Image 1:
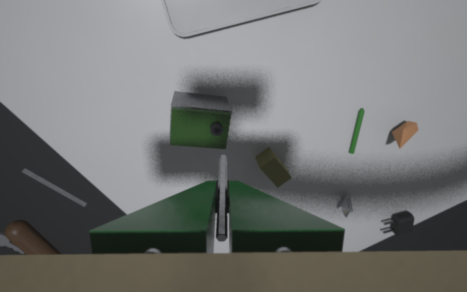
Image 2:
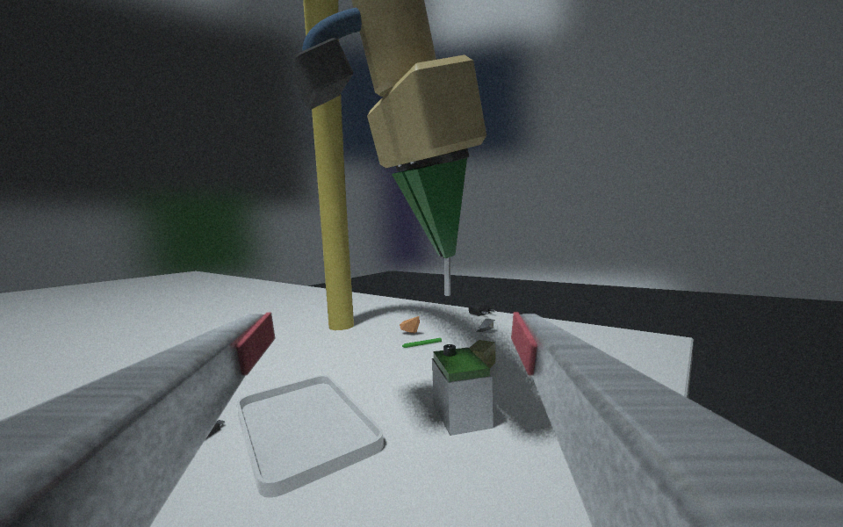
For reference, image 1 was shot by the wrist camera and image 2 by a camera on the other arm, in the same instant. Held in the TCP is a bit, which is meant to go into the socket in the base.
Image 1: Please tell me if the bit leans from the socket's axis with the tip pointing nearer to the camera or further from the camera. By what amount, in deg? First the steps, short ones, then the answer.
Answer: Tip at (223, 157)
50 mm back along its center line: (222, 202)
If it were straight, that would be at (231, 203)
The difference has a component of 1.8 px nearer to the camera
At about 1.41 px/mm, that's 1.8 / 1.41 = 1.3 mm
Its rear end leans asin(1.3 / 50) = 1° that way, so its tip points further from the camera
Answer: further, 1°

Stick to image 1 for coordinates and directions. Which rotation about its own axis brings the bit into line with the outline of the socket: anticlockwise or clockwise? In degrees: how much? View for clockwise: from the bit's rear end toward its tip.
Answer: Unclear from this view: probably between 30° clockwise and 11° anticlockwise. A closer look or another angle would help.

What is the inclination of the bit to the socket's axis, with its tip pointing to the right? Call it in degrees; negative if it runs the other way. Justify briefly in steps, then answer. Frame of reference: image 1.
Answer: Tip at (223, 157)
50 mm back along its center line: (222, 202)
If it were straight, that would be at (231, 203)
The difference has a component of 9.3 px to the left
At about 1.82 px/mm, that's 9.3 / 1.82 = 5.1 mm
Its rear end leans asin(5.1 / 50) = 6° that way, so its tip points to the right
Answer: 6
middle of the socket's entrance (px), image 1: (216, 130)
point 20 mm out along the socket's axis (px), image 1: (218, 140)
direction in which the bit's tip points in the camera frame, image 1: [-0.03, -0.46, 0.89]
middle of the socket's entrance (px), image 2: (449, 346)
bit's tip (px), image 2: (447, 295)
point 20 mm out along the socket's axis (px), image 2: (448, 325)
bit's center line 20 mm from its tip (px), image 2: (447, 274)
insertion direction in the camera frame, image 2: [0.04, 0.99, 0.11]
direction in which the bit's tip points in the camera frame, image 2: [0.02, 0.98, 0.21]
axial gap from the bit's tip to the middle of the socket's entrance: 47.4 mm
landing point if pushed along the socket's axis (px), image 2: (449, 345)
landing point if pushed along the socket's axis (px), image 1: (218, 130)

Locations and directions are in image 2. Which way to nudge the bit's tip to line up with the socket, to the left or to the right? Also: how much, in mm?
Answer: 0.0 mm
